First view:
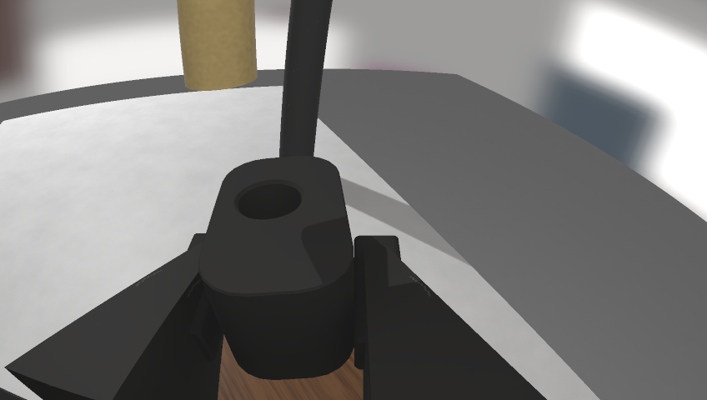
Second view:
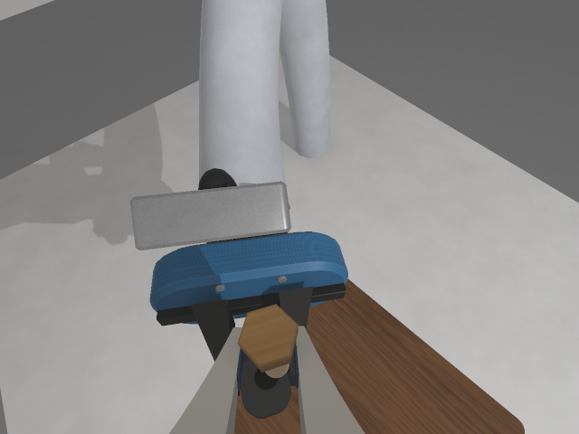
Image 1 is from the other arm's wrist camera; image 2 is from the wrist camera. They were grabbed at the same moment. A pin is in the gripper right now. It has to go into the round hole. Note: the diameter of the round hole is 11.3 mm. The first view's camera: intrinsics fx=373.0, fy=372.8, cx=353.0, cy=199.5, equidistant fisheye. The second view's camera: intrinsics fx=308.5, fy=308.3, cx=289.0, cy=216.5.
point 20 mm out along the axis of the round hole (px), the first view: (254, 85)
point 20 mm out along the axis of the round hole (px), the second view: (265, 368)
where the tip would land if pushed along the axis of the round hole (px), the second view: (276, 371)
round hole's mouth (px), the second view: (266, 375)
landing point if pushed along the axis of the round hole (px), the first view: (241, 200)
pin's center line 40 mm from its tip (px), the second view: (269, 340)
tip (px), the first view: (221, 79)
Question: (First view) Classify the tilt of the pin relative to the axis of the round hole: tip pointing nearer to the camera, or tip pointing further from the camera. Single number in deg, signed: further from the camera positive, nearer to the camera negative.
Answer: 1
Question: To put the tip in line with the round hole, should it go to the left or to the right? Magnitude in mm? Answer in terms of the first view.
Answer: right, 5 mm
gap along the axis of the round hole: 22 mm
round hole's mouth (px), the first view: (269, 197)
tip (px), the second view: (276, 363)
